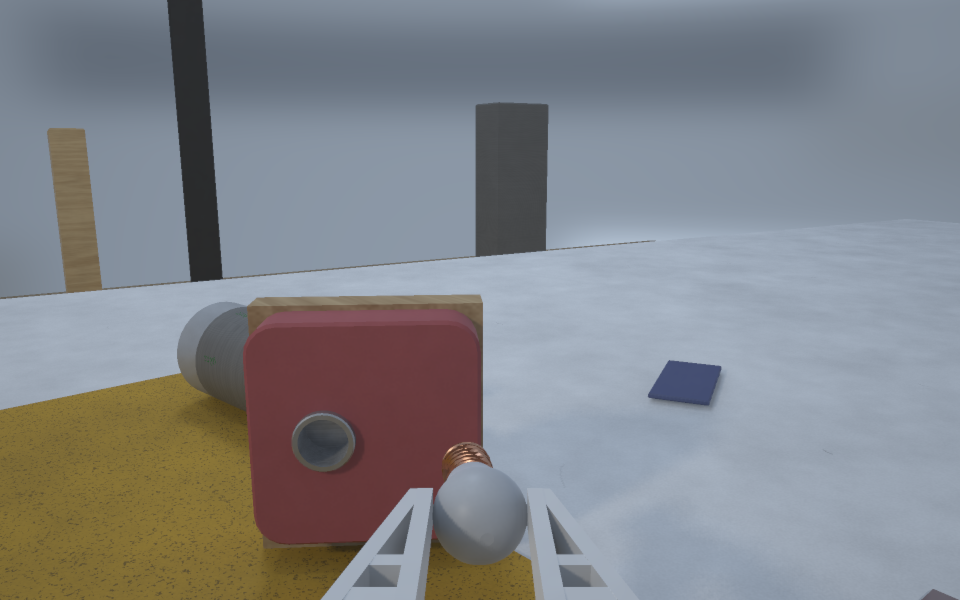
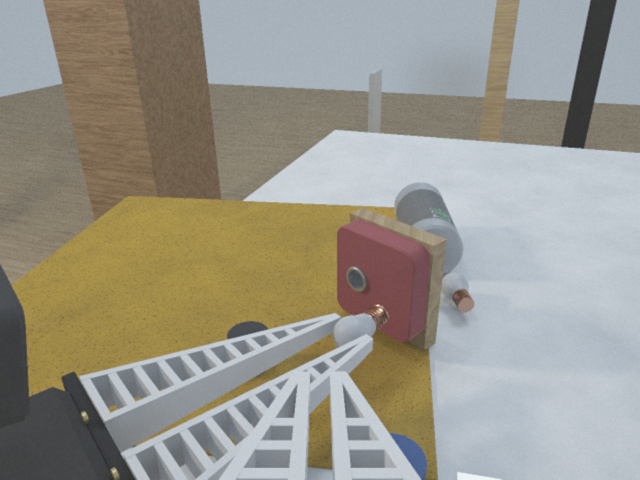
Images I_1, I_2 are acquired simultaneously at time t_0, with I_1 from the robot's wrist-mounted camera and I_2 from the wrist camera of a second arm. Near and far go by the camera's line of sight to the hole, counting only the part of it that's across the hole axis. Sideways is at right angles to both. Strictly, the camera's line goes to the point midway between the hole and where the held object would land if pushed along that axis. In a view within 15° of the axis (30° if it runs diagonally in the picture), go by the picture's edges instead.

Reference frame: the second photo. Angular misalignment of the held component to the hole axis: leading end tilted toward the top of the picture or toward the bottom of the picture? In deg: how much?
3° up
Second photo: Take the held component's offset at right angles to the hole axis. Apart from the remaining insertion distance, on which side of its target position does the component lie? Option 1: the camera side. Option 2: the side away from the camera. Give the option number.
1
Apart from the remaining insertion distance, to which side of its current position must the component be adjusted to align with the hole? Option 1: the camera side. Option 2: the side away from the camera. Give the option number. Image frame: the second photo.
2
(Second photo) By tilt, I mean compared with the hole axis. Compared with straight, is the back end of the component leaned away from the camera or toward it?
Toward the camera
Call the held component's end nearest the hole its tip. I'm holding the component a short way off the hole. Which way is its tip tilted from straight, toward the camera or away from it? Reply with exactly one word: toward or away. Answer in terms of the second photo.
away
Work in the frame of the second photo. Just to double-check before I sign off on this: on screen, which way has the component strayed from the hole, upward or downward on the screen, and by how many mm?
Downward, 24.2 mm
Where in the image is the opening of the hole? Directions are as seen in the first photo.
(323, 443)
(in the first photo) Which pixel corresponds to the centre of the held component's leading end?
(465, 463)
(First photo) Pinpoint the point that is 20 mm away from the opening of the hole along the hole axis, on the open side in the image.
(310, 477)
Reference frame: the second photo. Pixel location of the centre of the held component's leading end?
(380, 313)
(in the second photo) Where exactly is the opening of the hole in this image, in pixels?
(355, 279)
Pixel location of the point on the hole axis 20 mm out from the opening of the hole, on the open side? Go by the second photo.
(332, 292)
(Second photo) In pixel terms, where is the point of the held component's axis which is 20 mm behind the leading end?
(357, 330)
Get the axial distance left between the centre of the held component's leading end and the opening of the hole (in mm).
18.8
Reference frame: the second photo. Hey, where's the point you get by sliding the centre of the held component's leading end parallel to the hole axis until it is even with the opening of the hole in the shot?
(402, 300)
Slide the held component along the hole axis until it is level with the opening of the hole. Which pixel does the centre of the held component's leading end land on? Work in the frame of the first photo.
(462, 433)
